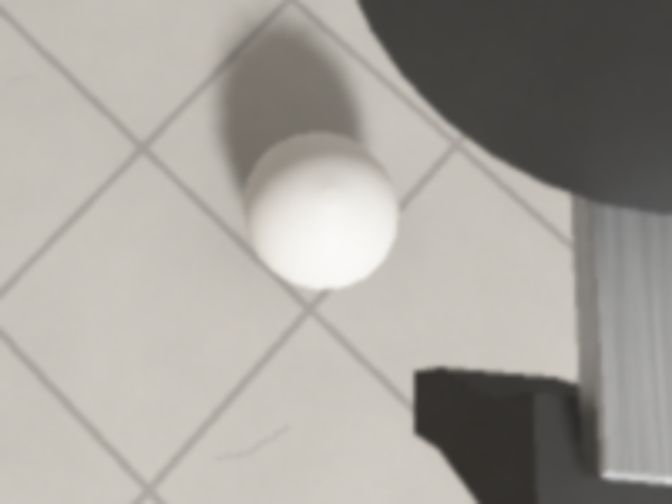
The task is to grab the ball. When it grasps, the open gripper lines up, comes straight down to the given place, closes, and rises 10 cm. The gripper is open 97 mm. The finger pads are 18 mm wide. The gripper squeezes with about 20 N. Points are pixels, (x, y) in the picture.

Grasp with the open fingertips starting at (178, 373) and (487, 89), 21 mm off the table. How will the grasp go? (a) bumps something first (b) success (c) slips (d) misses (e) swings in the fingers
b
